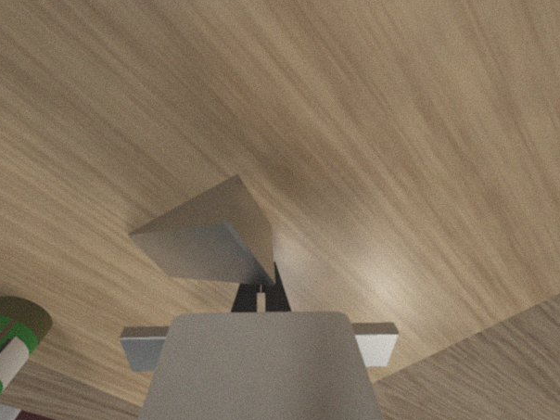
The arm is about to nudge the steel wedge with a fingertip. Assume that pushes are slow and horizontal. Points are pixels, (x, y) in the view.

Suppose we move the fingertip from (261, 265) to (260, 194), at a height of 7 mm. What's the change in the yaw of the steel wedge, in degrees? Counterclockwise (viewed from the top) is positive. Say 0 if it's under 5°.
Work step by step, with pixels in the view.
In the view, it goes mostly up.
The center of mass is at (211, 236). Projected to the push's height, it's at (214, 227).
The push's line passes right of the center of mass.
Pushing up, right of the center of mass, turns it counterclockwise.
Answer: 42
